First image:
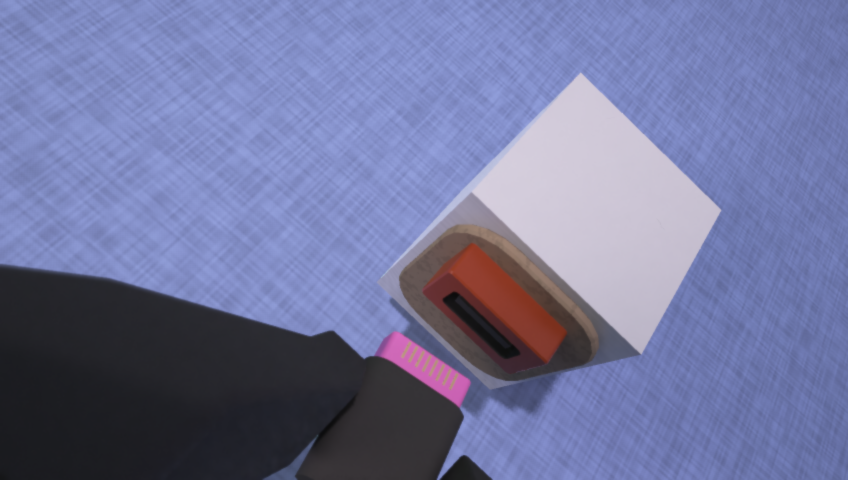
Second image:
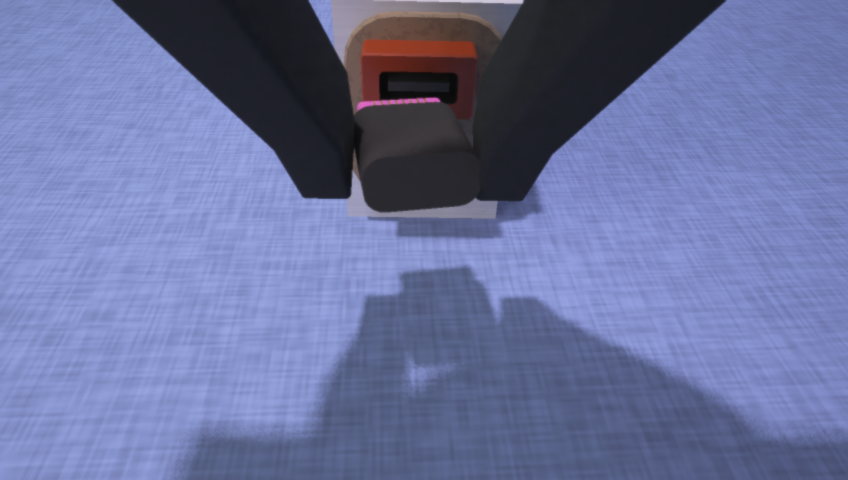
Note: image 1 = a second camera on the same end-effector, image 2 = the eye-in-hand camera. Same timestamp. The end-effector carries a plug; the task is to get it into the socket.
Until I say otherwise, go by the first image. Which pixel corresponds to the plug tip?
(427, 360)
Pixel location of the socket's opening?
(480, 326)
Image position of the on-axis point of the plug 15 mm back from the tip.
(391, 429)
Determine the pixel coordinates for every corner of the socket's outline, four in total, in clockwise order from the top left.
(440, 299), (455, 289), (523, 354), (503, 360)
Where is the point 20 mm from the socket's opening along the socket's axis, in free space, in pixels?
(422, 402)
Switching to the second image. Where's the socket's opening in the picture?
(418, 88)
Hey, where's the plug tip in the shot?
(399, 115)
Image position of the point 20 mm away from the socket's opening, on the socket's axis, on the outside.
(418, 130)
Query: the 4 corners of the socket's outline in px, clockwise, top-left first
(378, 71), (459, 72), (456, 104), (379, 103)
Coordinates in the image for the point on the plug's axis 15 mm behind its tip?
(410, 146)
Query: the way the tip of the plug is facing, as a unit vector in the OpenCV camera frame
[-0.18, -0.57, 0.80]
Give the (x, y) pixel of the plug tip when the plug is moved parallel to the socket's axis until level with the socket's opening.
(400, 89)
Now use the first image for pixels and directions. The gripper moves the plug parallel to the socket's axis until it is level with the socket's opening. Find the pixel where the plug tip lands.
(464, 312)
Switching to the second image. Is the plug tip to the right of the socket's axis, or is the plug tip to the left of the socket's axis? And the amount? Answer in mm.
4.3 mm left
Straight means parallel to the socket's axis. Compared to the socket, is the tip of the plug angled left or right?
Left.
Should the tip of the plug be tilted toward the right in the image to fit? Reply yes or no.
yes
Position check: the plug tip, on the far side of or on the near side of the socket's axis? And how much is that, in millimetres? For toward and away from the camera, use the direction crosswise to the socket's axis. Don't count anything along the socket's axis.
0.3 mm to the far side
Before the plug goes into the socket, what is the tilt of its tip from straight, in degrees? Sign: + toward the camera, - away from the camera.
-5°
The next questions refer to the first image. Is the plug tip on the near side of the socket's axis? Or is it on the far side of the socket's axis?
Near side
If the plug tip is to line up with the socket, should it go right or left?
Right
